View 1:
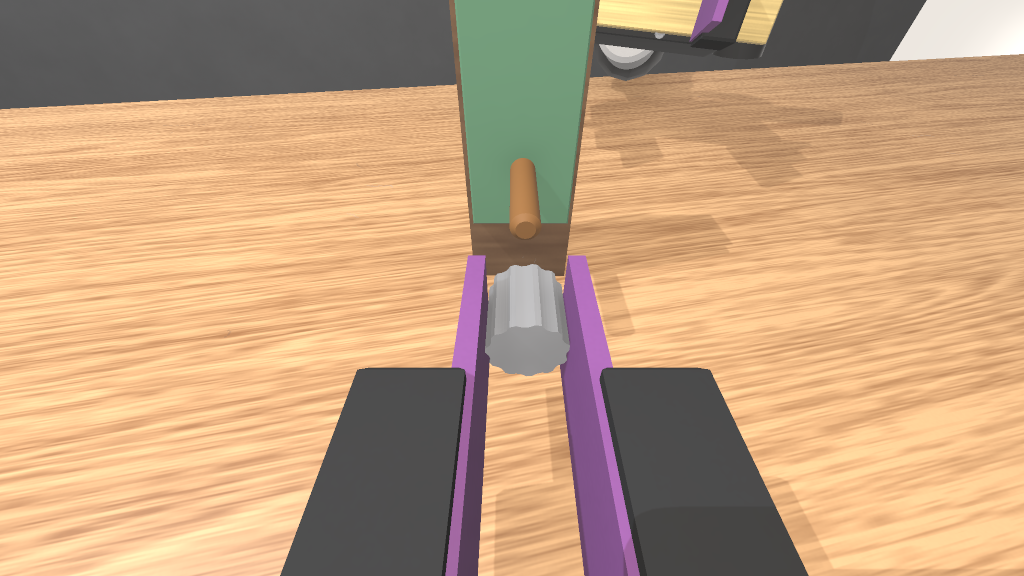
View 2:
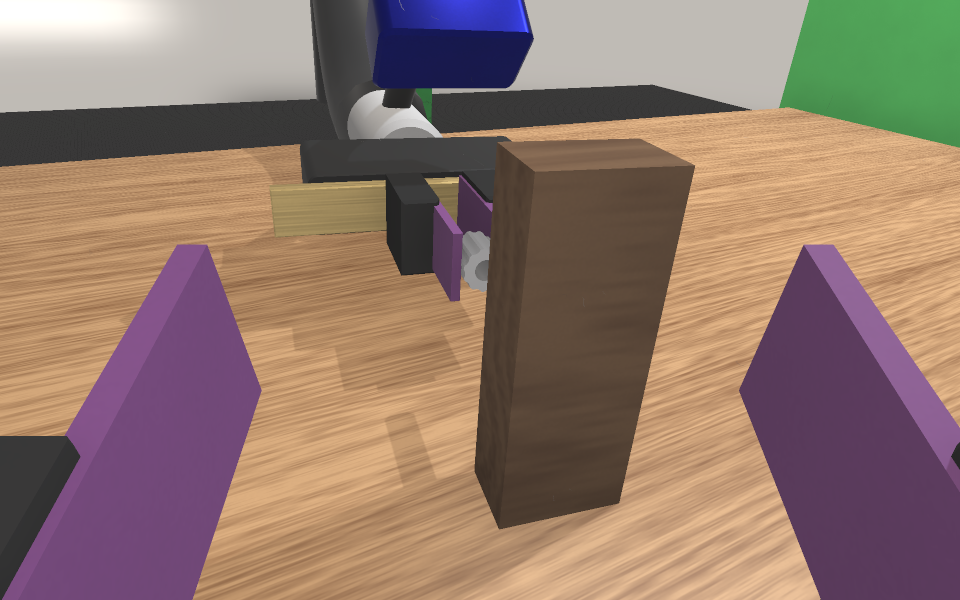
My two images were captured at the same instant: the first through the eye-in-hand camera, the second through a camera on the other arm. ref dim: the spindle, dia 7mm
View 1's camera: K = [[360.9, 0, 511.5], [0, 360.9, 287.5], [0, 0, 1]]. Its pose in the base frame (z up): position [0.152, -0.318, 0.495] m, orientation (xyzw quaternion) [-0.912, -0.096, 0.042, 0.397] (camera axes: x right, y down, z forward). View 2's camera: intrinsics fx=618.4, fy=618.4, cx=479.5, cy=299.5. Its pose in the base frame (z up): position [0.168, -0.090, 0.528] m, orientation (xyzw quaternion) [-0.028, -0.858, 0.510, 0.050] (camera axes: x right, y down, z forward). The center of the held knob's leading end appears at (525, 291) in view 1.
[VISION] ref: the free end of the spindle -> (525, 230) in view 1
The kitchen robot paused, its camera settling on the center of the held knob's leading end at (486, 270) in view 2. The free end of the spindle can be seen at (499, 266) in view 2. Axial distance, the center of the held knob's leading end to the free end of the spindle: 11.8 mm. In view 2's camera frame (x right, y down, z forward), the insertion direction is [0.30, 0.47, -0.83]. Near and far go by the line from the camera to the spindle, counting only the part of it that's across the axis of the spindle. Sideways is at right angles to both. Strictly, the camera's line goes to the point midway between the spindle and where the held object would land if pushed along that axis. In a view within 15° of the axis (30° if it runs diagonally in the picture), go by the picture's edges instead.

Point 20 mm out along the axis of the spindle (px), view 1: (528, 294)
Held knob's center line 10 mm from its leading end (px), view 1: (526, 329)
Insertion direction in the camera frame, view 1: [0.00, -0.68, 0.73]
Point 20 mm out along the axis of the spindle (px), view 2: (479, 239)
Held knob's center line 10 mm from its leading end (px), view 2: (476, 257)
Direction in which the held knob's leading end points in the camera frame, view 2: [0.30, 0.46, -0.84]
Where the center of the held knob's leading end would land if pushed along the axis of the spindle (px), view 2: (498, 287)
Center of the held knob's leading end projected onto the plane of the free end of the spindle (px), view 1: (524, 256)
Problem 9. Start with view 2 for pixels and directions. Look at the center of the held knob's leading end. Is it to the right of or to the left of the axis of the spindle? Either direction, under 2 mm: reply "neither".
Left
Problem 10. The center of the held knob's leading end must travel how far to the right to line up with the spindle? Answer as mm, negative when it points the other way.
4.1
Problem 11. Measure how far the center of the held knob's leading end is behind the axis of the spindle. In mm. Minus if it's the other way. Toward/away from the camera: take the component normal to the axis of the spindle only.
5.8
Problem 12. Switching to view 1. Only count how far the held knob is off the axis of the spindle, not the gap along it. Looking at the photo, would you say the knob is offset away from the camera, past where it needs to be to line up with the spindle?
Yes
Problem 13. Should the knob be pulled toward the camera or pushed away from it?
pulled
